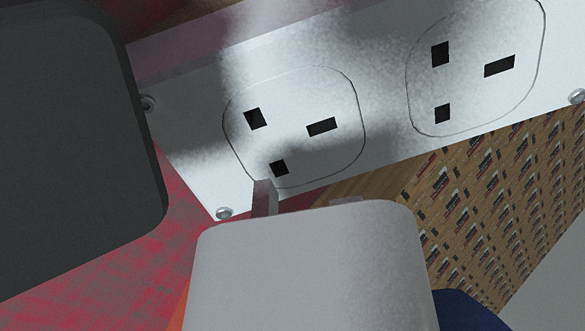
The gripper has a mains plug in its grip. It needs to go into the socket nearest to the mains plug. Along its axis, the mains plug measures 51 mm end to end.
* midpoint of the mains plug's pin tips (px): [316, 205]
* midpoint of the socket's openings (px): [297, 135]
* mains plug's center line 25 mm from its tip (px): [320, 302]
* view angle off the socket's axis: 42 deg
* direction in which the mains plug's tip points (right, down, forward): [0.00, -0.76, 0.65]

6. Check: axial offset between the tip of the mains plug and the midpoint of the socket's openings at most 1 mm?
no
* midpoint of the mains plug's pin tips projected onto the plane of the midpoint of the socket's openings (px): [297, 132]
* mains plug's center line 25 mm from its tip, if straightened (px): [341, 297]

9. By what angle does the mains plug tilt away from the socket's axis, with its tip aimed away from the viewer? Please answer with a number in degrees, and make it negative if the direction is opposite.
-1

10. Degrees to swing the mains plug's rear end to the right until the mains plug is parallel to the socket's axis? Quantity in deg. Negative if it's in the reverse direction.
+11

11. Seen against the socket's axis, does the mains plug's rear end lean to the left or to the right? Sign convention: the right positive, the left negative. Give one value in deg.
-11
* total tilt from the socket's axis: 11 deg
